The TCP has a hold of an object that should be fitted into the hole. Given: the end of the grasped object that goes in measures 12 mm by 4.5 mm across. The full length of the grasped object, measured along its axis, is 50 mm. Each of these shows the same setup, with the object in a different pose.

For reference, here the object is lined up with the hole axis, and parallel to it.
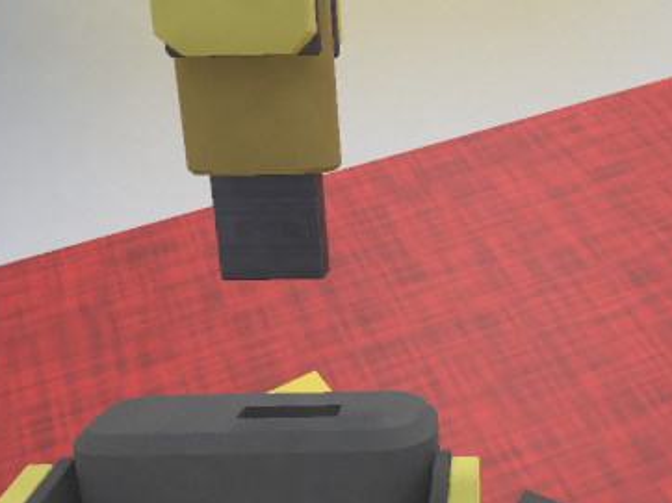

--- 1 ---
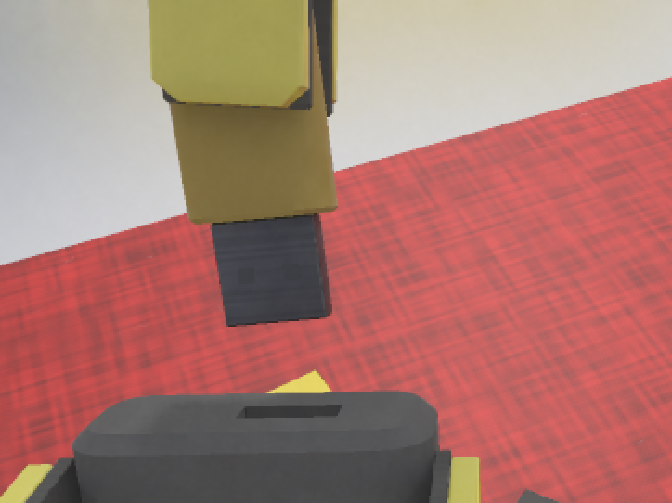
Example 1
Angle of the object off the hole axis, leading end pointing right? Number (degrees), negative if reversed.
3
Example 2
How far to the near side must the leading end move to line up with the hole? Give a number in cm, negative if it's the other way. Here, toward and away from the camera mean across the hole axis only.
0.01
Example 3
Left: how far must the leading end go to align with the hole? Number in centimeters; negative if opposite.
-0.01
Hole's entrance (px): (289, 411)
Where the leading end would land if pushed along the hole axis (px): (289, 411)

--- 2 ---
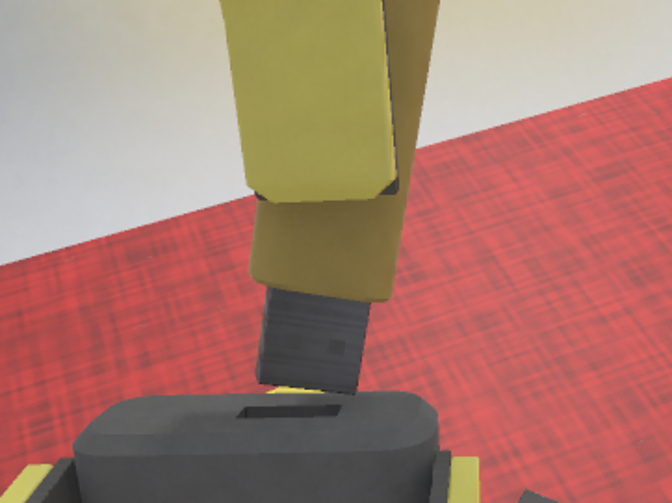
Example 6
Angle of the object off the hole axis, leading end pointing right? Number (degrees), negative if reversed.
-13
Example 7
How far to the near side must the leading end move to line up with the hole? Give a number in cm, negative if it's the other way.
0.03
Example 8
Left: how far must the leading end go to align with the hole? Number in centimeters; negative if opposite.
0.22
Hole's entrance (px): (289, 411)
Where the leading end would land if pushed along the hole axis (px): (307, 409)

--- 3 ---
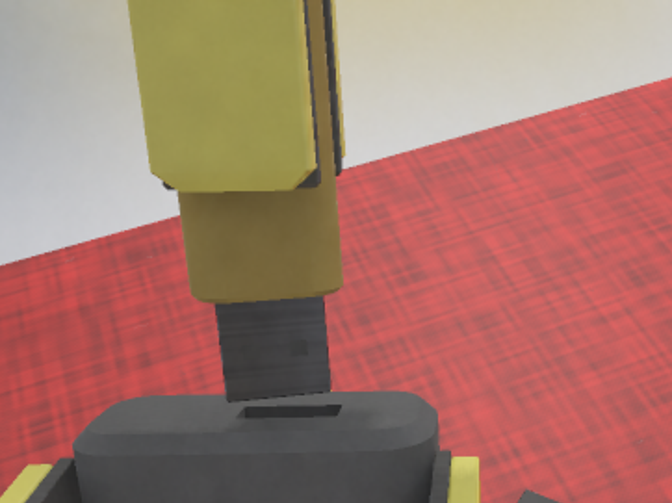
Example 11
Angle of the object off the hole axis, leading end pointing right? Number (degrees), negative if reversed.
0
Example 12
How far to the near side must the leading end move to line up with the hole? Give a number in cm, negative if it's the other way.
-0.47
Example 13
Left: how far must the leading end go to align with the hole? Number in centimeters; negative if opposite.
-0.11
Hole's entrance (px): (289, 411)
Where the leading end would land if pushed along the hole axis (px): (281, 423)

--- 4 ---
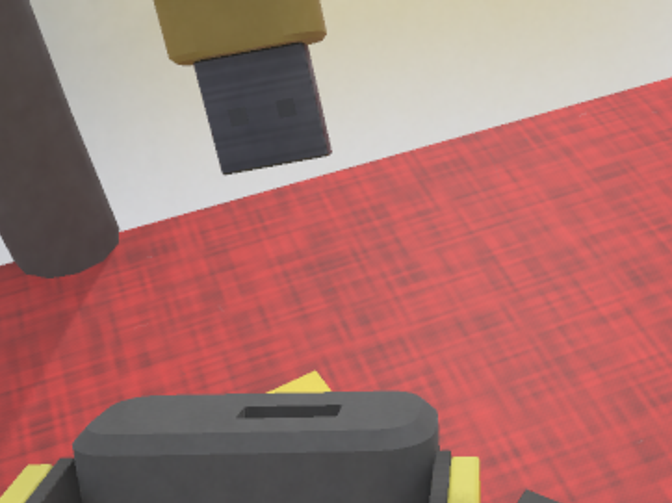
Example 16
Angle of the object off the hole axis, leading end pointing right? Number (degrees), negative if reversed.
9
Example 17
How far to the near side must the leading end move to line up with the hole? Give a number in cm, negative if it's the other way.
-0.15
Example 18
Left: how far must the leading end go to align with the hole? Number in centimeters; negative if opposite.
0.14
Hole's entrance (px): (289, 411)
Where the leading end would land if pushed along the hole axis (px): (301, 414)

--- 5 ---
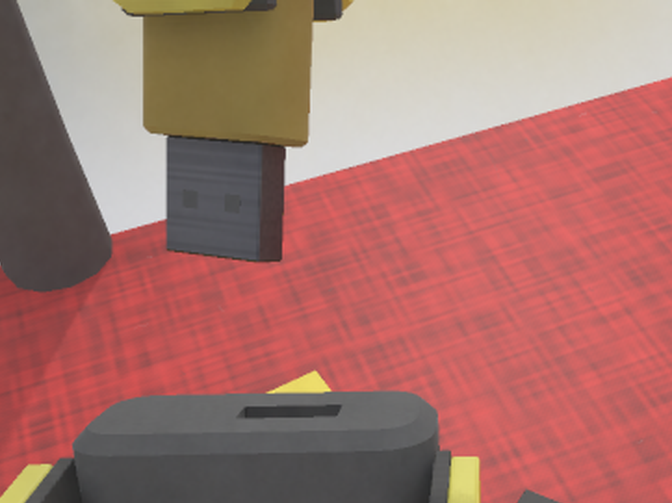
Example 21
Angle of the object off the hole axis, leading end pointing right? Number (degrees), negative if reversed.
-7
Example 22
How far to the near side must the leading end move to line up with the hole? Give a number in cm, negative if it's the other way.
-0.86
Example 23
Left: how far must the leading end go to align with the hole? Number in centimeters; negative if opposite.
-0.55
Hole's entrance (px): (289, 411)
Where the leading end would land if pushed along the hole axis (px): (244, 438)

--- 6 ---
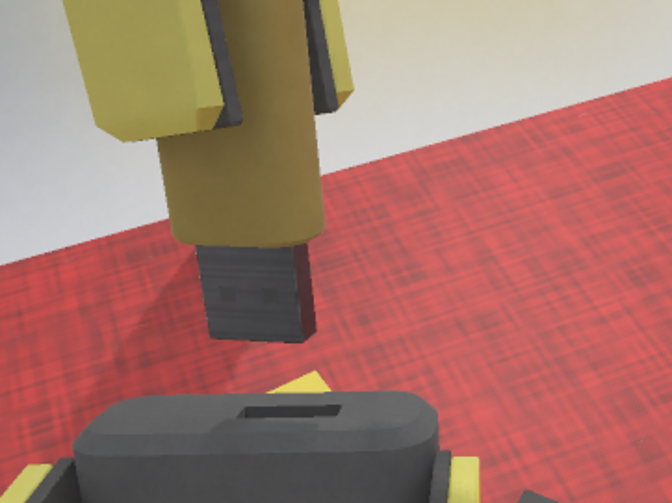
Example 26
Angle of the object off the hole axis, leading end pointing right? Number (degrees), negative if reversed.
2
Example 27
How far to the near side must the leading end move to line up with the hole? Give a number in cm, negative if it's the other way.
-0.04
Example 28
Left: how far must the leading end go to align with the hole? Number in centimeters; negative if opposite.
-0.22
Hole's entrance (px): (289, 411)
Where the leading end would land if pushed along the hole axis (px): (271, 414)

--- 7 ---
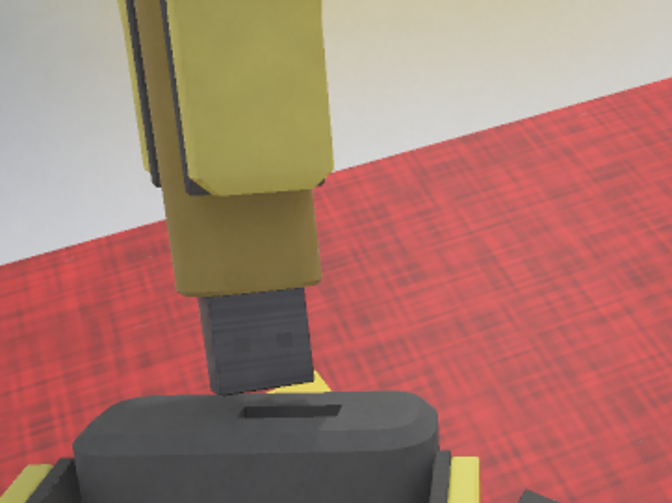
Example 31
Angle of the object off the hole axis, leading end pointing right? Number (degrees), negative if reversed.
1
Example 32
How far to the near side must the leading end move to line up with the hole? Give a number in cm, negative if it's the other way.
0.21
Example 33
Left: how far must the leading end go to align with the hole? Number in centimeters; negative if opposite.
-0.29
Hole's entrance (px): (289, 411)
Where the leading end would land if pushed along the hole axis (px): (265, 408)
